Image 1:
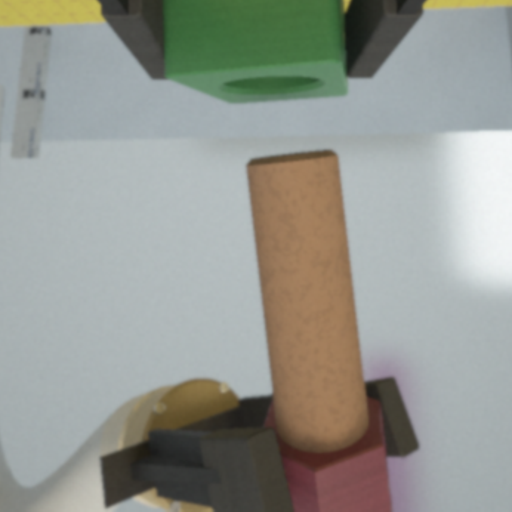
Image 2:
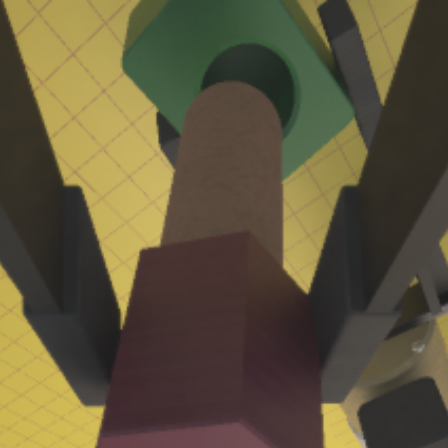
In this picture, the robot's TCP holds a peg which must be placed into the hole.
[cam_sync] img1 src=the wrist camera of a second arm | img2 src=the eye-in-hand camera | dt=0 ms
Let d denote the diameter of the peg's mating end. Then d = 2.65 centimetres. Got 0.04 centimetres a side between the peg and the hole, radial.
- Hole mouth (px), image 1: (271, 86)
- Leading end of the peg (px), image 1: (291, 154)
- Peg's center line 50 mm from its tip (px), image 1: (311, 326)
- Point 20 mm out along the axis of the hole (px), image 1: (274, 157)
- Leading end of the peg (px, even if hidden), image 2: (232, 134)
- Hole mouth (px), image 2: (247, 101)
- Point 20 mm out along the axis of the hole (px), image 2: (251, 133)
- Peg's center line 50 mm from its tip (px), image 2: (223, 239)
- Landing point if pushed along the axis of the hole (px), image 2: (230, 104)
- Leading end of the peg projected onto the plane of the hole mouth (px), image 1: (288, 87)

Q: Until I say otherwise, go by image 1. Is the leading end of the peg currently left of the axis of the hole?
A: No

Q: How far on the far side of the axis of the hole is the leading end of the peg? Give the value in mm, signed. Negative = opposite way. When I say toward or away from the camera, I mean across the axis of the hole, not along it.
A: 2.1

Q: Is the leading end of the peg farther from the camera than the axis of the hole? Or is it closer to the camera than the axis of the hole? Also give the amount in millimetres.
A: Farther, 2.1 mm

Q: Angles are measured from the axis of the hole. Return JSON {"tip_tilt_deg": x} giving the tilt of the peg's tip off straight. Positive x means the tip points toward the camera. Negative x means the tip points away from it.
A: {"tip_tilt_deg": 2}

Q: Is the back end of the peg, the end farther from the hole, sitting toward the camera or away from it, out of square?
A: Away from it

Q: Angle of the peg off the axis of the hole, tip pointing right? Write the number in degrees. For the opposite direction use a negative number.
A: -4
